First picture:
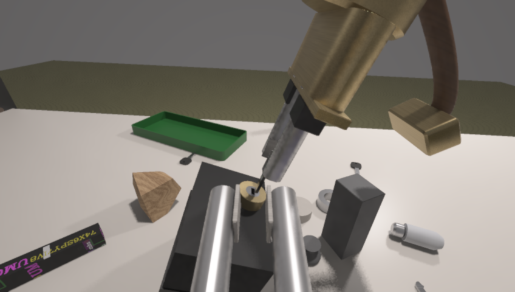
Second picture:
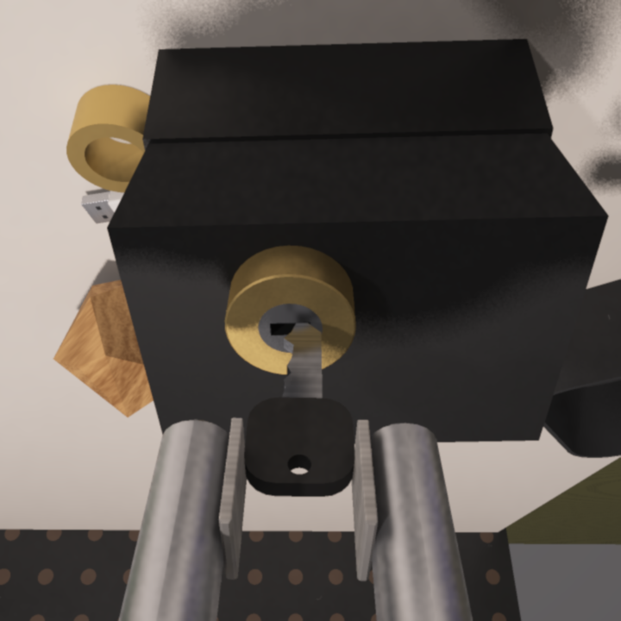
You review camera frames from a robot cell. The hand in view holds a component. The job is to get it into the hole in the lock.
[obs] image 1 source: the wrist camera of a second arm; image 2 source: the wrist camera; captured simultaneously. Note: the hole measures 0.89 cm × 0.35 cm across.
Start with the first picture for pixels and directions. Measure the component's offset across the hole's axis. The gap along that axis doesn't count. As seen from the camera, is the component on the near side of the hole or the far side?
near

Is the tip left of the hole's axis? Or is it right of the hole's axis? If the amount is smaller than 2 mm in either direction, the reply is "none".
Right

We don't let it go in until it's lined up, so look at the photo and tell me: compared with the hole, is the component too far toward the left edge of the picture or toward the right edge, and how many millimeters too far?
Toward the right edge, 3 mm

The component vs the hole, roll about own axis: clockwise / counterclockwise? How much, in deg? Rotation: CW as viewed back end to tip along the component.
3° clockwise

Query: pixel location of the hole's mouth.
(252, 191)

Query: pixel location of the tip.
(255, 192)

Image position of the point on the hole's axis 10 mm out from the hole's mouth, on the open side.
(256, 183)

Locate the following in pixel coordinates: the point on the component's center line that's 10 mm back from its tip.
(259, 184)

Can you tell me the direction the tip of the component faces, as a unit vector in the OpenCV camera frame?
[-0.37, 0.81, 0.45]

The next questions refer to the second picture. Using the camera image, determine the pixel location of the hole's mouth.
(290, 328)

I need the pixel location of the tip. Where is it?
(302, 327)

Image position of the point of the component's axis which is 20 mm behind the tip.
(300, 396)

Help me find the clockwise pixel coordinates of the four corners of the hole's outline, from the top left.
(269, 323), (310, 322), (310, 334), (270, 335)

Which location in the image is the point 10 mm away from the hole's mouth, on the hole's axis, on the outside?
(289, 360)

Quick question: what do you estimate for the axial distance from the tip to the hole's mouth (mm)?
2

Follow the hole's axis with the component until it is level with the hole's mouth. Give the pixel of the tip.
(302, 322)

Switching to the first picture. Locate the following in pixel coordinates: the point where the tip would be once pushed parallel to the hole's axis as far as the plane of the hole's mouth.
(254, 193)
